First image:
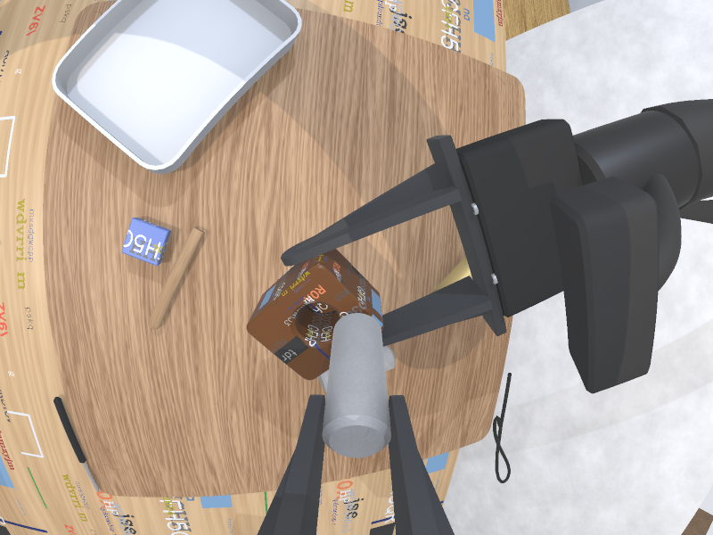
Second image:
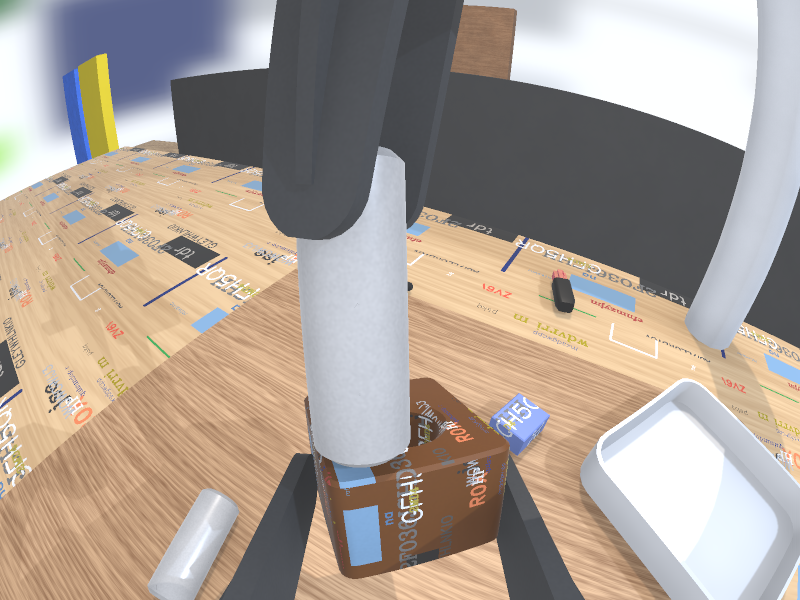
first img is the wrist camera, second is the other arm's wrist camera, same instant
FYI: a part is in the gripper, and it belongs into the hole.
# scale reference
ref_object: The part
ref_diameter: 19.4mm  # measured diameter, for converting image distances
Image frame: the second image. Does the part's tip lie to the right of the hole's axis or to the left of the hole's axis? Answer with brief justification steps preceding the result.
Tip at [362, 446], hole at [398, 422]
Gap along the axis ≈ 2.4 mm
Pushed straight in, it lands at [363, 456]
Its miss has a component of 36.5 px left
Scale that way ≈ 4.51 px/mm
Offset = 36.5 / 4.51 = 8.1 mm
Answer: Left
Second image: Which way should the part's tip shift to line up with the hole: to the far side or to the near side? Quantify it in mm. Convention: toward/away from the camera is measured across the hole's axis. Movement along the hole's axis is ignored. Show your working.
The second image: tip at [362, 446], hole at [398, 422]
The first image: tip at [357, 330], hole at [317, 325]
Let g be the gap along the axis, d the offset away from the second image's camera, and s the offset to the right in the second image
s ≈ -8.1 mm
In the second image it looks -4.7 mm out along the axis: 0.88 g + 0.47 d + 0.02 s = -4.7
In the first image it looks 16.2 mm across the axis (right is positive): -0.78 d - 0.63 s = 16.2
Solving: g = 2.4 mm, d = -14.2 mm
Answer: Far side, 14.2 mm
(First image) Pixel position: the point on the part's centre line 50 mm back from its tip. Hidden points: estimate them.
[356, 426]
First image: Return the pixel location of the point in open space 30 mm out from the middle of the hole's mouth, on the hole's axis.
[308, 373]
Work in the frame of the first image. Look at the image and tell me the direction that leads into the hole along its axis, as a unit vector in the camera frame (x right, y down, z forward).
[0.00, -0.41, 0.91]
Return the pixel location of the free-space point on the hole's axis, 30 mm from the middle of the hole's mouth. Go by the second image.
[394, 299]
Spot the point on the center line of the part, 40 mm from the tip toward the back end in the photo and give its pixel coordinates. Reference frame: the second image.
[351, 244]
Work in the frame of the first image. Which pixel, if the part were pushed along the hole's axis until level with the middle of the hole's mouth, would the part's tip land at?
[357, 327]
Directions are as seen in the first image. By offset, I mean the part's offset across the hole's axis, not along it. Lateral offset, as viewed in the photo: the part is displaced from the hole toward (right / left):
Right
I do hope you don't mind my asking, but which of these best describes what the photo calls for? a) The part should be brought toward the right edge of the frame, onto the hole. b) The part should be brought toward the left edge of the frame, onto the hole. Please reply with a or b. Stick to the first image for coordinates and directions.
b
